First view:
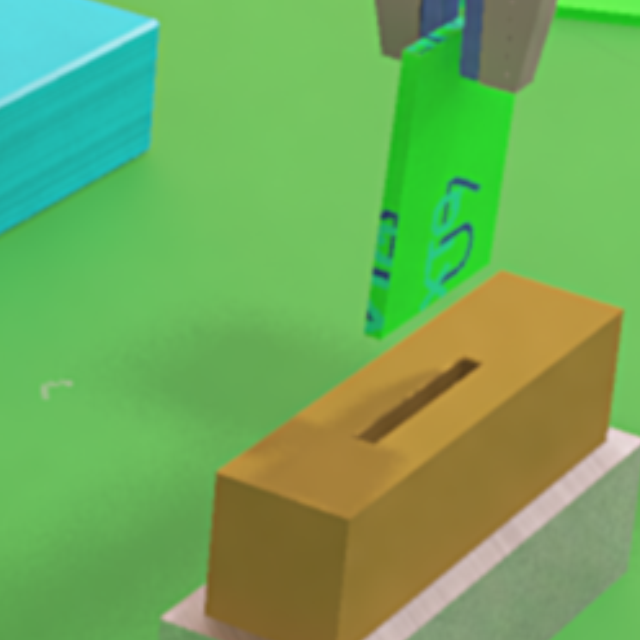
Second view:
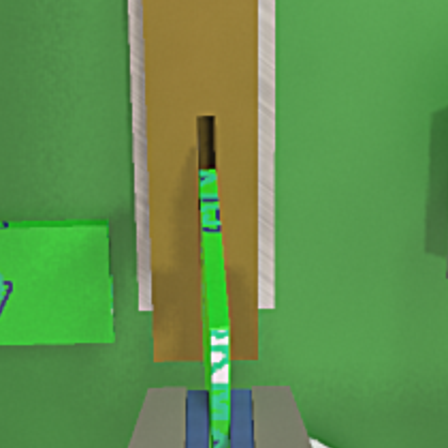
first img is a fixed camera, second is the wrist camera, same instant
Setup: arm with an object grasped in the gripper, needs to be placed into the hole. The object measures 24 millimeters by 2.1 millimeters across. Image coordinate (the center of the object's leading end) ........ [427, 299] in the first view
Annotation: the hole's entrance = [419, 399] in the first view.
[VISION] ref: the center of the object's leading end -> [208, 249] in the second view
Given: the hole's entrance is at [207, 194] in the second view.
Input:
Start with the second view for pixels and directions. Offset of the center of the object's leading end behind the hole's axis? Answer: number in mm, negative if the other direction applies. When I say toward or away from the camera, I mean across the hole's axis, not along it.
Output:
1.0
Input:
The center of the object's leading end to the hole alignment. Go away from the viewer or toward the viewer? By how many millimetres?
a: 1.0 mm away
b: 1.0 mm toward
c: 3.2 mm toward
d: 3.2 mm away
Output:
b
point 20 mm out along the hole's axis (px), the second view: [206, 278]
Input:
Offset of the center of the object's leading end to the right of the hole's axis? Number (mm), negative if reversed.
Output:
0.2
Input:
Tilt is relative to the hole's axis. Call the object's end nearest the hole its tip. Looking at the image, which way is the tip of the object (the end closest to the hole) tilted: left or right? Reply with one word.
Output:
left
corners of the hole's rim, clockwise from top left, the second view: [197, 117], [214, 116], [216, 268], [199, 268]
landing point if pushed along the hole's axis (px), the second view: [208, 200]
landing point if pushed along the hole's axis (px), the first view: [416, 403]
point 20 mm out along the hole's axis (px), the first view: [438, 227]
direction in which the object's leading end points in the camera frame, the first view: [-0.11, 0.91, 0.41]
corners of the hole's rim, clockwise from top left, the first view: [353, 436], [463, 356], [482, 362], [373, 443]
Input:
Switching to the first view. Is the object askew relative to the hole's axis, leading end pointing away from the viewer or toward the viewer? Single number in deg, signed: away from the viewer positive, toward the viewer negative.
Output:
1
